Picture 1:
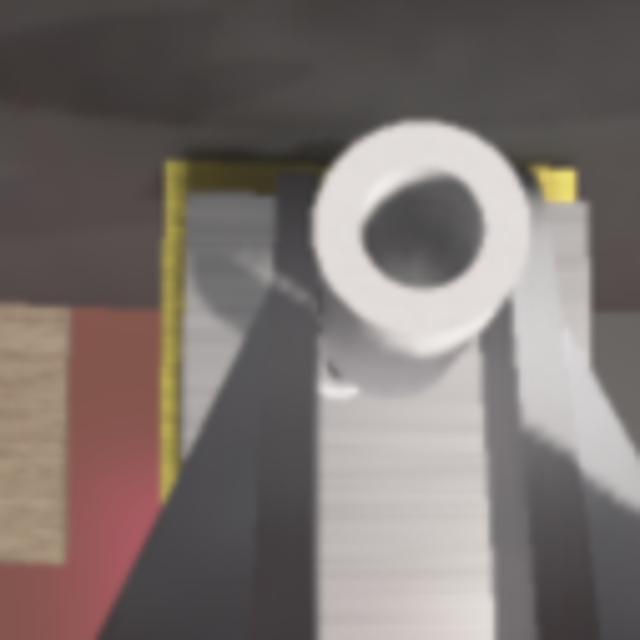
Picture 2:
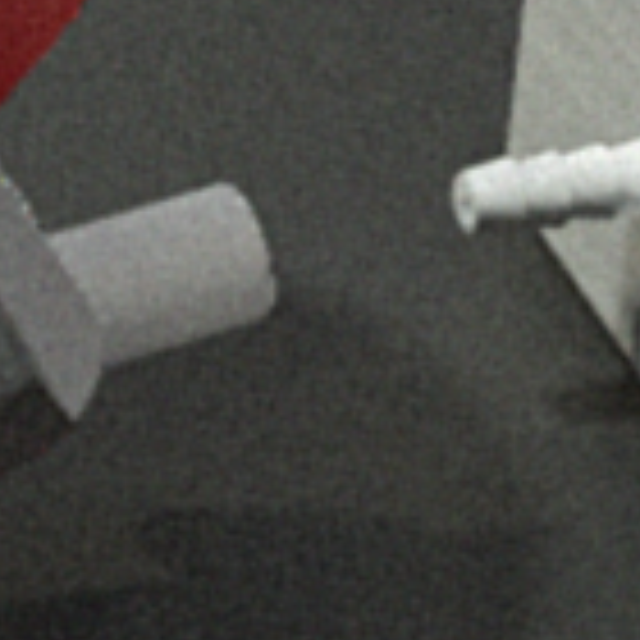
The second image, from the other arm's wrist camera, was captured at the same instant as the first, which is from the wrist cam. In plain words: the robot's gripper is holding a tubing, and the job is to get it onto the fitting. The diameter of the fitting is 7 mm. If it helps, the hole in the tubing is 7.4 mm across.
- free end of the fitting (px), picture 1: (342, 364)
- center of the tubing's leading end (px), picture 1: (392, 329)
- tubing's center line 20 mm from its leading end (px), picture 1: (401, 298)
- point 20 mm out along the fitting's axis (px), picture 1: (369, 365)
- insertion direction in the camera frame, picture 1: [-0.12, 0.20, 0.97]
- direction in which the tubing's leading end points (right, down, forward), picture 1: [0.00, 0.30, 0.95]
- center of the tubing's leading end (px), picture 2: (245, 250)
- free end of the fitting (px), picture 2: (465, 203)
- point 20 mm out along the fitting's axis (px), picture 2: (251, 232)
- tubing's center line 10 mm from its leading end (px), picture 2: (142, 281)
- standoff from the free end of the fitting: 19.9 mm
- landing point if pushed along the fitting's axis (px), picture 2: (454, 221)
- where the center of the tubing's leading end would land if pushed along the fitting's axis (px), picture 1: (362, 333)

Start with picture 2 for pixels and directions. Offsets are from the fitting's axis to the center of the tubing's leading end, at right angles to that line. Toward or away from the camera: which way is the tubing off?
Away from the camera

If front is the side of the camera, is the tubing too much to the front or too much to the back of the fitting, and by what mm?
Too much to the back, 3.6 mm.

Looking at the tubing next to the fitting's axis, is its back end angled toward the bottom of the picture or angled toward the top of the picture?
down

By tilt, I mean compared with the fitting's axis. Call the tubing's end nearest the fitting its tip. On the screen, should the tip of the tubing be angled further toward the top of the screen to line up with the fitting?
No

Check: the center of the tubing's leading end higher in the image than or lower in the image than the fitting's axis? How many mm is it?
1.5 mm lower

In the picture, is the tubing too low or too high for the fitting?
It's too low in the picture.
